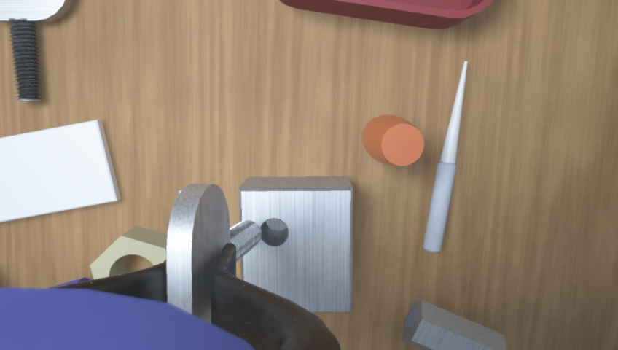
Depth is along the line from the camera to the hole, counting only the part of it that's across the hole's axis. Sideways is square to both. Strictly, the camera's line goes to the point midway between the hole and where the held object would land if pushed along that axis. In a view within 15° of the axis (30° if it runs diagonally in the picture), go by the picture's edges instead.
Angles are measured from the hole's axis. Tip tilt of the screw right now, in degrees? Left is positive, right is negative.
-9°
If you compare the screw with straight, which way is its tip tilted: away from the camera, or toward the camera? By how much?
Away from the camera, 2 degrees
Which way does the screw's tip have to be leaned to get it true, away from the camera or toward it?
Toward
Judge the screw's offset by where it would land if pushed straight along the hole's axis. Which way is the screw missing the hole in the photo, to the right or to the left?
It's missing it to the left.
